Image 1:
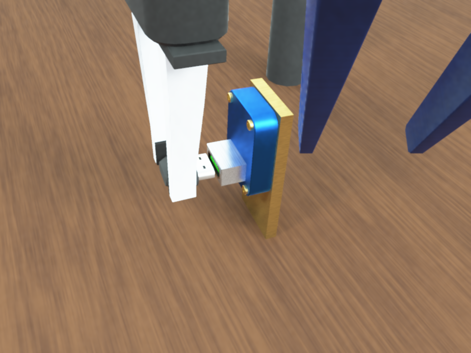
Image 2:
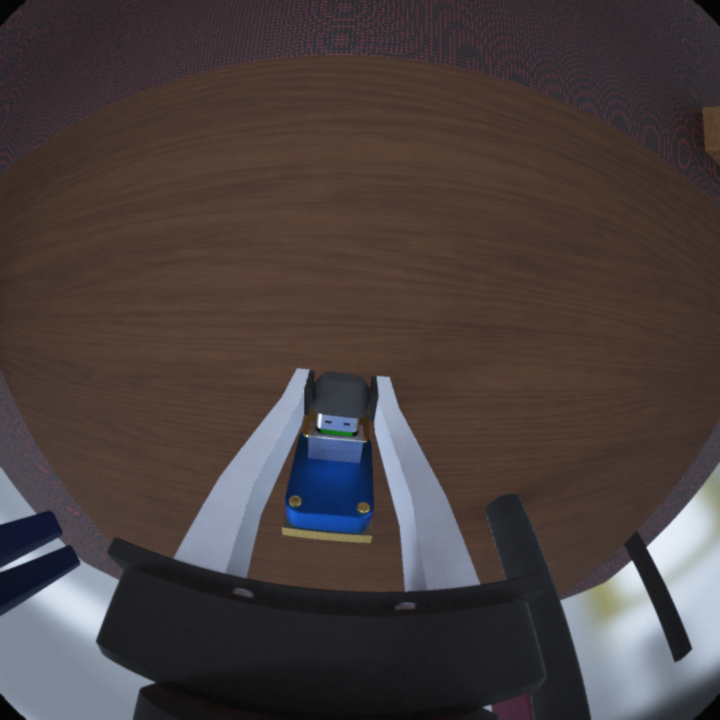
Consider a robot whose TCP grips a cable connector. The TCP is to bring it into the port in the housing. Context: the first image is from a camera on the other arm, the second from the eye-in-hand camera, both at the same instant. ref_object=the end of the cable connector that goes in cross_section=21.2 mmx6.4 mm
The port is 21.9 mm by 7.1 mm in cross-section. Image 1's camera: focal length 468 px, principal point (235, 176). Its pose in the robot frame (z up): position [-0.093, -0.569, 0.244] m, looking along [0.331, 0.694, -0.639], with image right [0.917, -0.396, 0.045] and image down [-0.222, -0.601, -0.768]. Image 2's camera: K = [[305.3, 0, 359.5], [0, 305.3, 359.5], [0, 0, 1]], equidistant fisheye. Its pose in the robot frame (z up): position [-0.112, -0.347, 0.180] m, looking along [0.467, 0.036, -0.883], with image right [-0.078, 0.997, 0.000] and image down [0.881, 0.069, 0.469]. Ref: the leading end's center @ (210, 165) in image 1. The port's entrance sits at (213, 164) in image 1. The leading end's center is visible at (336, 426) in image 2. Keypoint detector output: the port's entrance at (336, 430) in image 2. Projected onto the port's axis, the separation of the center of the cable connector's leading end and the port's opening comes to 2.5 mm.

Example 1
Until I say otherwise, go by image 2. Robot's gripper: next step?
It's lined up and straight, so push it straight in.

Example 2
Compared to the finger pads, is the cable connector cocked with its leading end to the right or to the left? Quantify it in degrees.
2 degrees left
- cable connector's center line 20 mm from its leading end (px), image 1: (179, 170)
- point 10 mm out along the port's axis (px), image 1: (198, 167)
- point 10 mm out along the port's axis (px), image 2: (338, 415)
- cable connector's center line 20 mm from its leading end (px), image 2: (341, 396)
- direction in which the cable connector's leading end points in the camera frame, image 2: [-0.14, 0.87, 0.47]
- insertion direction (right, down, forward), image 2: [-0.12, 0.88, 0.47]
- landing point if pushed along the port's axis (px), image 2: (336, 430)
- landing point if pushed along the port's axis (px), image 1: (213, 164)
